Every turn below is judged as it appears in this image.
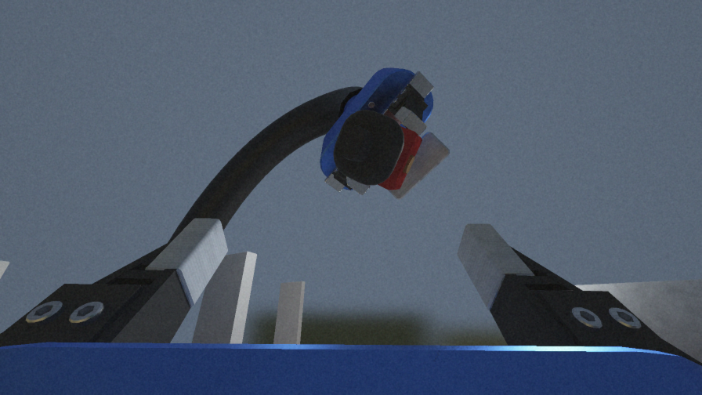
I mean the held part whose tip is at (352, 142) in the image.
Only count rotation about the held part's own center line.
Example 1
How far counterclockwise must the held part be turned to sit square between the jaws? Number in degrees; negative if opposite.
-20
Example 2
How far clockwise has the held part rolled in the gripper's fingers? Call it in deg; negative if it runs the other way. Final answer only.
-20
